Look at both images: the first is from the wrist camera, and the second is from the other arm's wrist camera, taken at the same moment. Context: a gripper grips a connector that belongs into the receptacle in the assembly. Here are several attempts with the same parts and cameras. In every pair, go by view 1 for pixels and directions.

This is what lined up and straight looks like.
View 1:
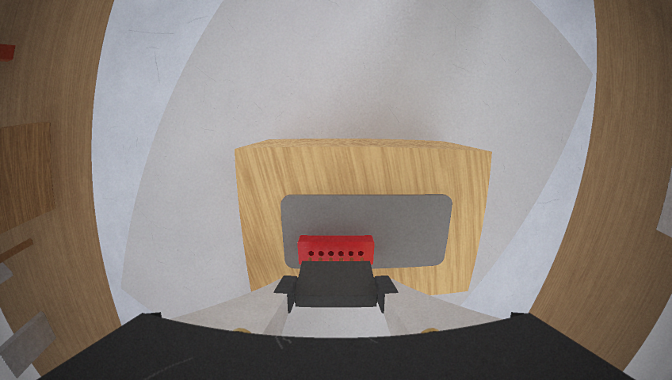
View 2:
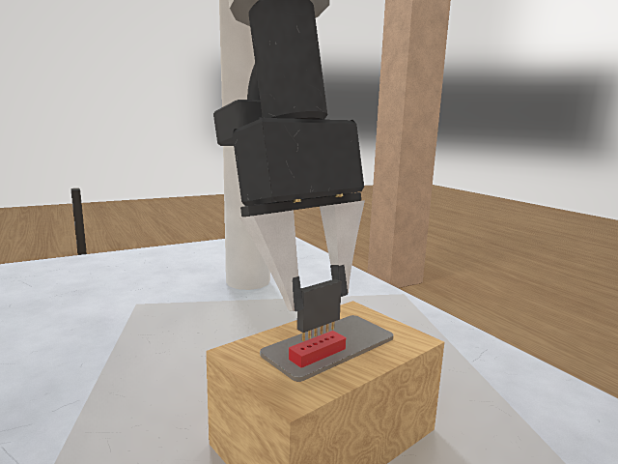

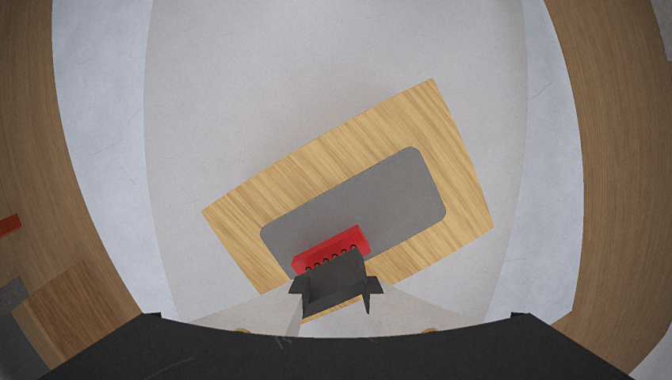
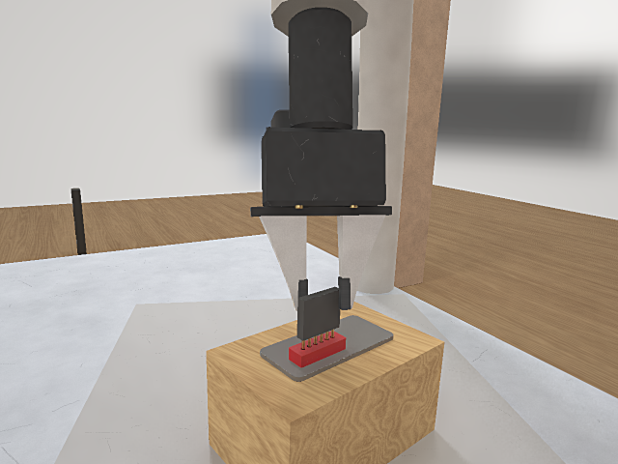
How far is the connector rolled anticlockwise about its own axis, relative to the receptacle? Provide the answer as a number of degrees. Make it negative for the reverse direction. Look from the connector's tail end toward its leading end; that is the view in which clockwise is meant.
0

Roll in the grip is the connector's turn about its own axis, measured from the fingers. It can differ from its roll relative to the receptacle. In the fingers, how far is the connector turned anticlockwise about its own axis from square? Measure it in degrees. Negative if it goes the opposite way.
30

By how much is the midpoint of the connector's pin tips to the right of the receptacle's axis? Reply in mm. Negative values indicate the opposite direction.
0.0

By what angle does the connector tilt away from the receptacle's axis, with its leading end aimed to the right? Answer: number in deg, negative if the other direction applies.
0
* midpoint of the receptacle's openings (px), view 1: (330, 258)
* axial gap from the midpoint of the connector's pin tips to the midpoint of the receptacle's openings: 0.2 mm

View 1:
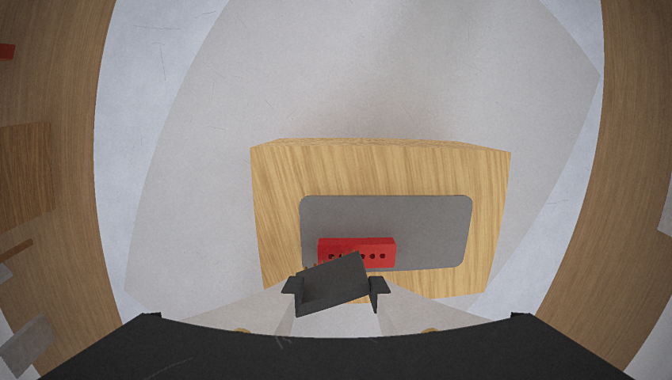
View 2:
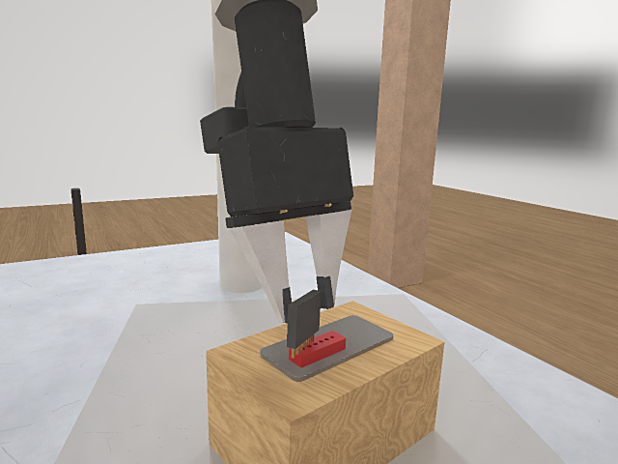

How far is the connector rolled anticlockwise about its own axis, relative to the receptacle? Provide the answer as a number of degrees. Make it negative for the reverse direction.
22

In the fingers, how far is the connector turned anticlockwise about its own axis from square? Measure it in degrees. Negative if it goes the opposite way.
22

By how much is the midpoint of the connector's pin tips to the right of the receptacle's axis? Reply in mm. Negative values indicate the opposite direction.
-13.8

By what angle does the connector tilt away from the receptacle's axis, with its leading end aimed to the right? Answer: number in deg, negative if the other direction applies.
-2
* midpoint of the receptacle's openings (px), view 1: (357, 256)
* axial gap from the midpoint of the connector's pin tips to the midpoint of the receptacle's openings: 0.7 mm
